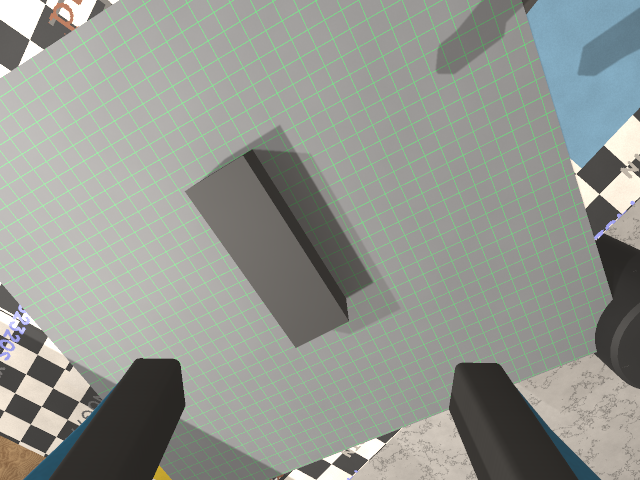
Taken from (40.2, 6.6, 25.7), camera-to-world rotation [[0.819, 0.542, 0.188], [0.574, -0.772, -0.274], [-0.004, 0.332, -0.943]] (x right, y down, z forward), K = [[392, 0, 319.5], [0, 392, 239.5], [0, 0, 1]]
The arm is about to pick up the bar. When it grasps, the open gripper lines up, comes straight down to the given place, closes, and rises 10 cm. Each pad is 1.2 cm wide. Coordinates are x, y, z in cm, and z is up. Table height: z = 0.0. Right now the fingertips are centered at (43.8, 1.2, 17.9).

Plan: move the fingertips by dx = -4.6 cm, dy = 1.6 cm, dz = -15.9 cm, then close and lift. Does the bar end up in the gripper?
No.

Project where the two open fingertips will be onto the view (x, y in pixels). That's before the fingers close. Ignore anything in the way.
(216, 146) and (326, 147)

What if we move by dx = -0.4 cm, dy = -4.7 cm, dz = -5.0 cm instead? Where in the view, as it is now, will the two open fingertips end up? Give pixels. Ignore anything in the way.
(160, 372) and (325, 375)

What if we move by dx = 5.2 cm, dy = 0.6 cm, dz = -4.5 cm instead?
(355, 357) and (530, 359)

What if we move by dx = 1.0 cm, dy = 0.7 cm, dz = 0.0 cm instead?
(232, 384) and (500, 387)

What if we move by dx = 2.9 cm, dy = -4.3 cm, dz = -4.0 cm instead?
(232, 425) and (402, 427)

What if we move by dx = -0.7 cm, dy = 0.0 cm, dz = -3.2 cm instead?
(198, 305) and (403, 308)
